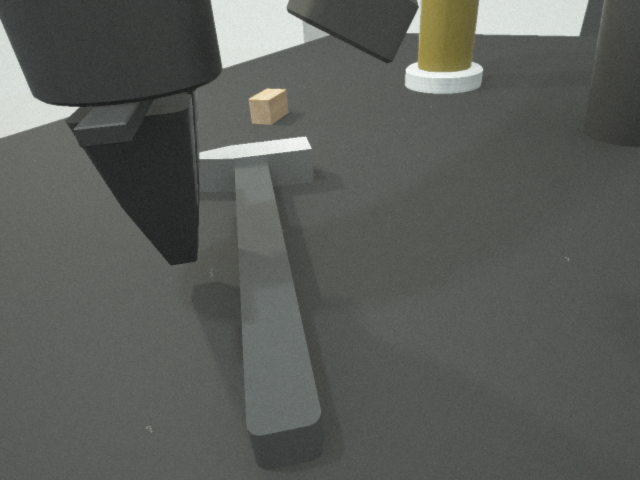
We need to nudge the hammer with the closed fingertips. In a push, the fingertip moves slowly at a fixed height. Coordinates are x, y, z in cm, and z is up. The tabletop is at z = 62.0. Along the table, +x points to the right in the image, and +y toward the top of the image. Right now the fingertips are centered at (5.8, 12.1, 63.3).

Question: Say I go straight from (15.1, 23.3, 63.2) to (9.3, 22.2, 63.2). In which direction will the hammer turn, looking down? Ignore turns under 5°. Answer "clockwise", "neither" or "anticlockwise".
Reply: neither
